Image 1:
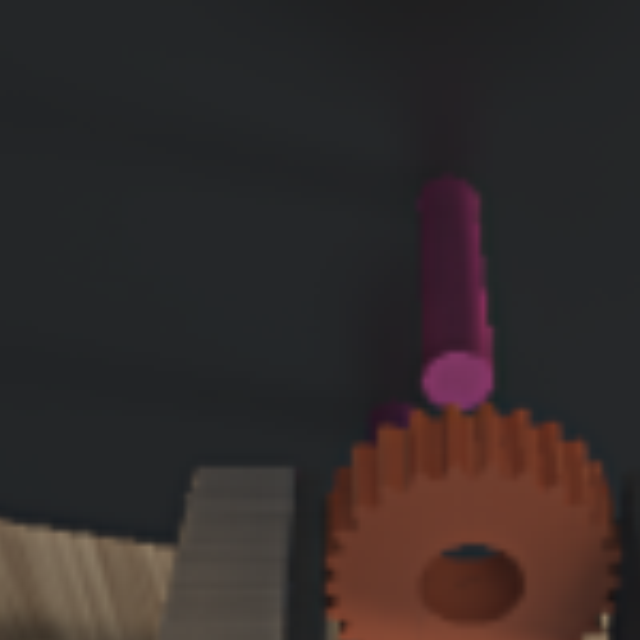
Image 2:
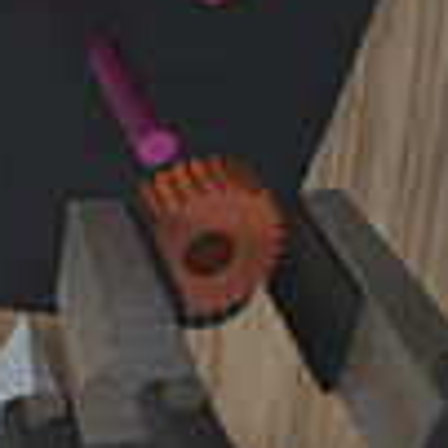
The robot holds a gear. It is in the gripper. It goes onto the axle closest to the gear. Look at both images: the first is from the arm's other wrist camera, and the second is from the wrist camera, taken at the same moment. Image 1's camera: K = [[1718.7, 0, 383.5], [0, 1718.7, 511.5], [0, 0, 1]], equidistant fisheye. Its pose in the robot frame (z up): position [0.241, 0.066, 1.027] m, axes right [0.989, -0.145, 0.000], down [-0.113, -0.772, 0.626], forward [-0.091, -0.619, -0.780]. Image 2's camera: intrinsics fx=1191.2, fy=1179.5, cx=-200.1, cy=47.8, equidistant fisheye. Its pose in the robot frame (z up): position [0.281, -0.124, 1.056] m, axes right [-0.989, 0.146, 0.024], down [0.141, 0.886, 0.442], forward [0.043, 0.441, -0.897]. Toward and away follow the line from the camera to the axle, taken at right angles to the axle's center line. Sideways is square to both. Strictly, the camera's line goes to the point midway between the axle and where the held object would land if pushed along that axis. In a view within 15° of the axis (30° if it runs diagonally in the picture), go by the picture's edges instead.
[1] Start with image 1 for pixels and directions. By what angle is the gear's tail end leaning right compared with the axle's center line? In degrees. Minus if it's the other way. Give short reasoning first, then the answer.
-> Leading end at (468, 521)
10 mm back along its center line: (473, 605)
If it were straight, that would be at (473, 605)
The difference has a component of 0.0 px left
At about 13.32 px/mm, that's 0.0 / 13.32 = 0.0 mm
Its tail end leans asin(0.0 / 10) = 0° that way
Answer: 0
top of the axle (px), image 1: (458, 381)
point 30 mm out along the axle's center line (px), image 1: (471, 606)
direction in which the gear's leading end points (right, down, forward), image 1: [0.00, -0.63, 0.78]
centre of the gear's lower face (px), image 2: (193, 223)
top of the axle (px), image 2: (156, 148)
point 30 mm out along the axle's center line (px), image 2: (215, 257)
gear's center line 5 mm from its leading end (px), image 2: (204, 242)
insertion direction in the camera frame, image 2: [-0.02, -0.44, 0.90]
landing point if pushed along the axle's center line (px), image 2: (155, 151)
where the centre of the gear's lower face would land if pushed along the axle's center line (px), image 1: (459, 375)
